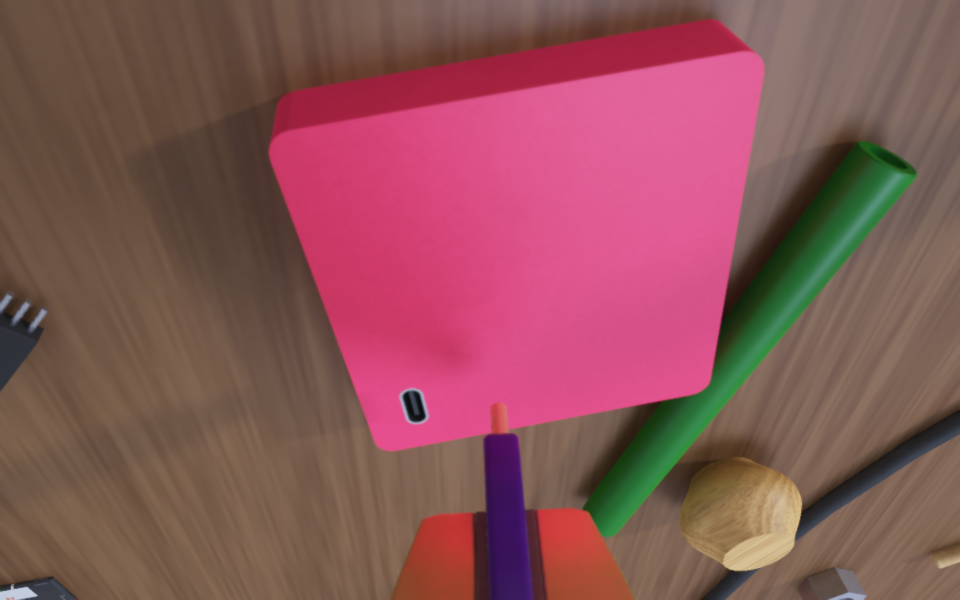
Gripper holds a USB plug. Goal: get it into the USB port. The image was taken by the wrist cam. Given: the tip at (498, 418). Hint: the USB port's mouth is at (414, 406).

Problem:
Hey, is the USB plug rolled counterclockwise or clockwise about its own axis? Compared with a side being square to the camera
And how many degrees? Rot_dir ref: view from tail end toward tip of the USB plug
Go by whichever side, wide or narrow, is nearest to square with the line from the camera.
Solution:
clockwise, 1 degree

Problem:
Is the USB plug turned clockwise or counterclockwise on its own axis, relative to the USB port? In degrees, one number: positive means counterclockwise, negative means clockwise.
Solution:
-5

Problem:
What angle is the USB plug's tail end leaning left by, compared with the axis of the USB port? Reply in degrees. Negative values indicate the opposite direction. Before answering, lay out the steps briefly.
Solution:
Tip at (498, 418)
20 mm back along its center line: (506, 536)
If it were straight, that would be at (522, 534)
The difference has a component of 16.5 px left
At about 7.33 px/mm, that's 16.5 / 7.33 = 2.3 mm
Its tail end leans asin(2.3 / 20) = 7° that way, so its tip points right
=> 7

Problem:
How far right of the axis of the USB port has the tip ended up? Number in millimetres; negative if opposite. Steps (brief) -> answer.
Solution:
Tip at (498, 418), USB port at (414, 406)
Gap along the axis ≈ 11.2 mm
Pushed straight in, it lands at (487, 366)
Its miss has a component of 78.6 px right
Scale that way ≈ 5.79 px/mm
Offset = 78.6 / 5.79 = 13.6 mm
=> 13.6

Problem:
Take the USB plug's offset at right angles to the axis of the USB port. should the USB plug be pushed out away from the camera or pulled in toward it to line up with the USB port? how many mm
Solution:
pushed out away from the camera, 7.5 mm
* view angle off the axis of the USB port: 50 degrees
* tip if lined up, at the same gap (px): (419, 459)
